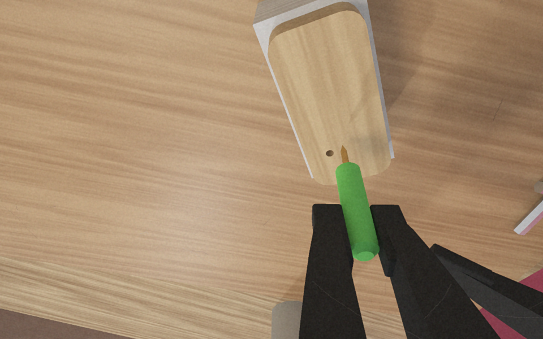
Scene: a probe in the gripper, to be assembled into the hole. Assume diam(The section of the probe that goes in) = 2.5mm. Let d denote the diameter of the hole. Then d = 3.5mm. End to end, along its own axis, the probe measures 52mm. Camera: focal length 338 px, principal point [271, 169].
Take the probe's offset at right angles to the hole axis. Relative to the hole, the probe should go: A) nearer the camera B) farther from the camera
B
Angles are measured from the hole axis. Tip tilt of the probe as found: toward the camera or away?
As found, the tip is tilted 3° toward the camera.
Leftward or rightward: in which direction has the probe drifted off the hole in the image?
Rightward
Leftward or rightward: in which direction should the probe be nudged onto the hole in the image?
Leftward
